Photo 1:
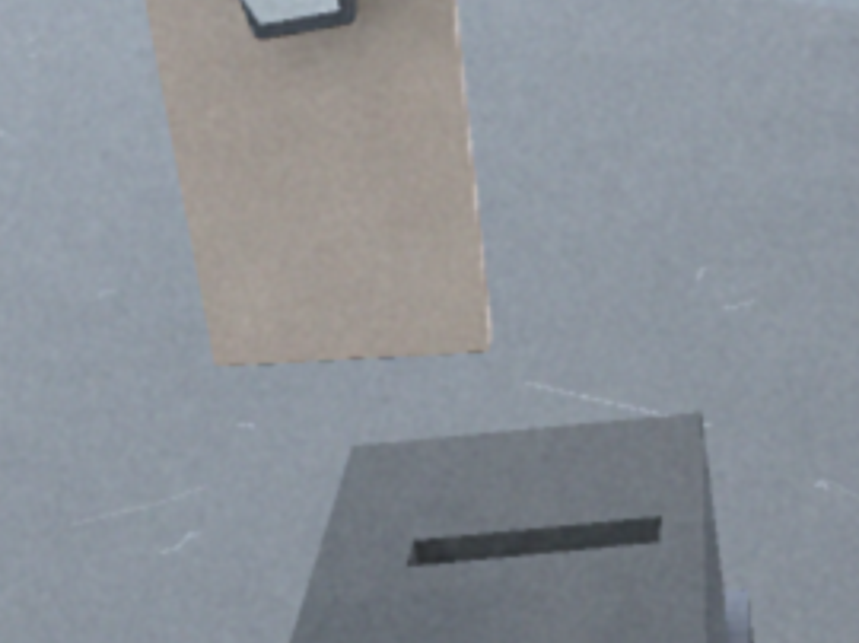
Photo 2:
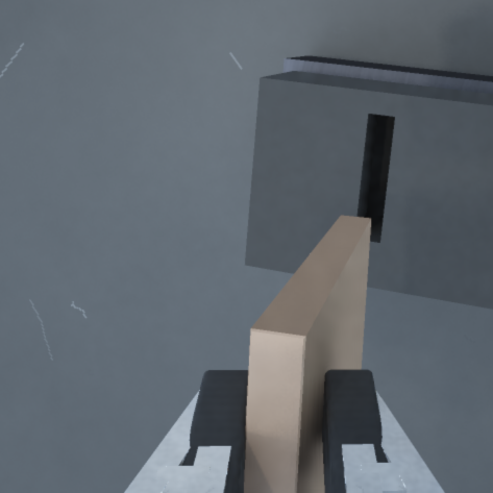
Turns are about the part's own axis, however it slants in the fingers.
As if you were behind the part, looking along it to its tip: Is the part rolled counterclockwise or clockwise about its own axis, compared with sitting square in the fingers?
clockwise
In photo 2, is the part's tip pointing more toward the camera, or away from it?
away
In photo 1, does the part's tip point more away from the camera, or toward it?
away
